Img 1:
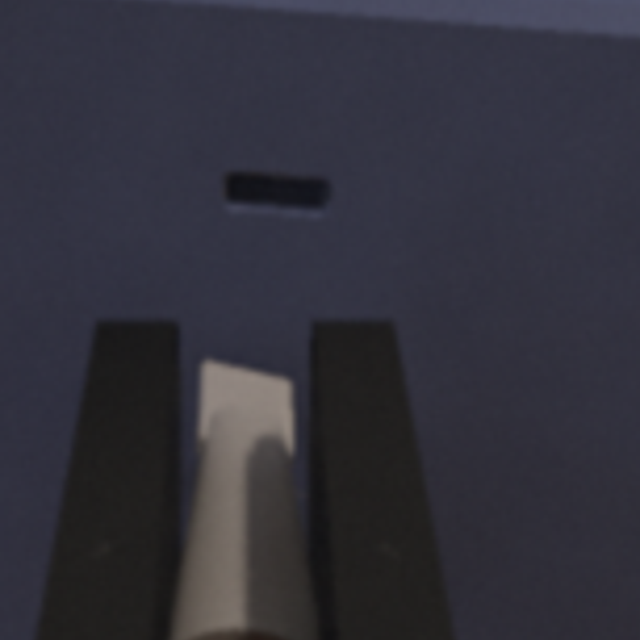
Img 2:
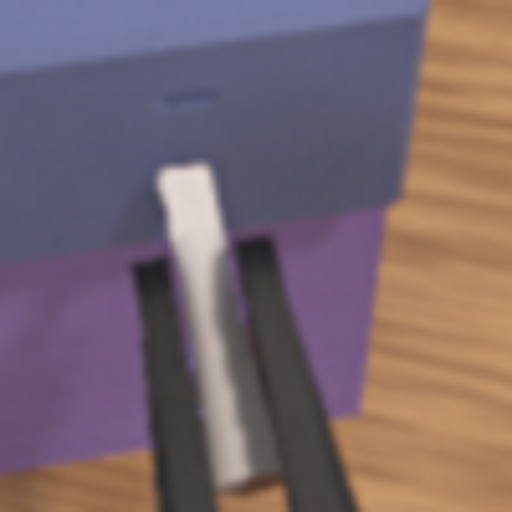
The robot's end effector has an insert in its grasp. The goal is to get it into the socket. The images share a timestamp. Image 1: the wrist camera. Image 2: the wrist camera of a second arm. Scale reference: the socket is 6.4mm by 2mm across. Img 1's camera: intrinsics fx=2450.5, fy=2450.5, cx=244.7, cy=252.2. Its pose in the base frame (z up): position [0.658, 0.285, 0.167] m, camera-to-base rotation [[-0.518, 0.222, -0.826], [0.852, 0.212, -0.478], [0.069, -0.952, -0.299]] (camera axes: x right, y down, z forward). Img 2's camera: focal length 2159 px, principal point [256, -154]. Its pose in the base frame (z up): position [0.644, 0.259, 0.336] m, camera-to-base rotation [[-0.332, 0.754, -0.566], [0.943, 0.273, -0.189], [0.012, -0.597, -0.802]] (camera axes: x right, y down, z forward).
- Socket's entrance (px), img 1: [276, 193]
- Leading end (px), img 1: [245, 379]
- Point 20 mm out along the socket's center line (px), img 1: [266, 295]
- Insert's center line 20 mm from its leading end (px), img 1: [245, 526]
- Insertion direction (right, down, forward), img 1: [0.04, -0.30, 0.95]
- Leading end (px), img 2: [183, 170]
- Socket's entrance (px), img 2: [187, 100]
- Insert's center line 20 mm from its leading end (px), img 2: [218, 333]
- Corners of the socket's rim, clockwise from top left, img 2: [159, 100], [215, 92], [215, 101], [159, 109]
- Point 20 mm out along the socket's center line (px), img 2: [215, 262]
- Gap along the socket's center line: 2.5 mm
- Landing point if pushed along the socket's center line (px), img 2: [180, 151]
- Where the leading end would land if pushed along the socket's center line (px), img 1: [246, 365]
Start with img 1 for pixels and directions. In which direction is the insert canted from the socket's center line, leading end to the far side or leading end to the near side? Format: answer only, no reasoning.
Near side
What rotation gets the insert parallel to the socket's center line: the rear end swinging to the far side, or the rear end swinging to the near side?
Near side
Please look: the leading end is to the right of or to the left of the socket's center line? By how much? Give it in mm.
Left, 0.7 mm
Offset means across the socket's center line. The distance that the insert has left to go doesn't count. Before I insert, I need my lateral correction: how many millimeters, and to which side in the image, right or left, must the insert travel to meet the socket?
0.7 mm, right
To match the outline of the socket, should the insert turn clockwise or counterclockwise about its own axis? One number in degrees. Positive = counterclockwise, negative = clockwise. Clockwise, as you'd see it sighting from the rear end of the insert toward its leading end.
11
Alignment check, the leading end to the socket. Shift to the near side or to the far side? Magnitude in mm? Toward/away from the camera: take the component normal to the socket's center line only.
Near side, 11.4 mm
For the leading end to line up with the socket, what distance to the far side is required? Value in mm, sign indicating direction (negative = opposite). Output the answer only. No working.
-11.4
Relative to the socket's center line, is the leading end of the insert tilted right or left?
Left
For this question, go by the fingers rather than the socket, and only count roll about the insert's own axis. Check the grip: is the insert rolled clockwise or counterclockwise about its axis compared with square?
Clockwise
